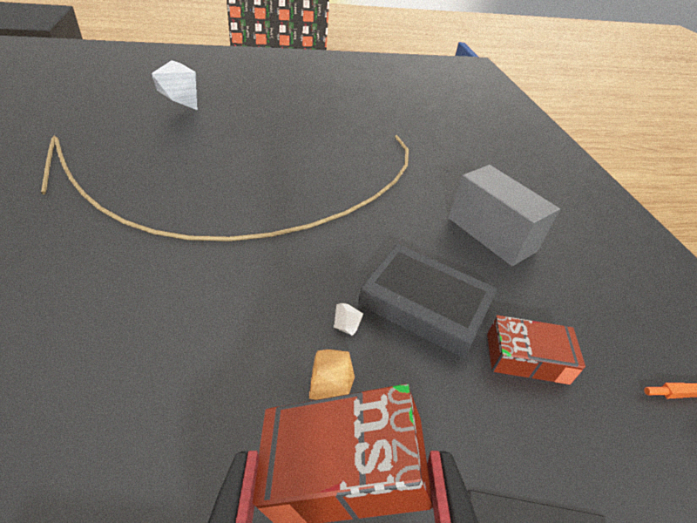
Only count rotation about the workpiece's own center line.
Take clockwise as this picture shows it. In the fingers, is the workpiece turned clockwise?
no
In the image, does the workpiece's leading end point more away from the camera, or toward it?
away
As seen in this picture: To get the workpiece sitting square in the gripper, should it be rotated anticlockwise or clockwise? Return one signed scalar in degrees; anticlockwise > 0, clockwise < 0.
-17
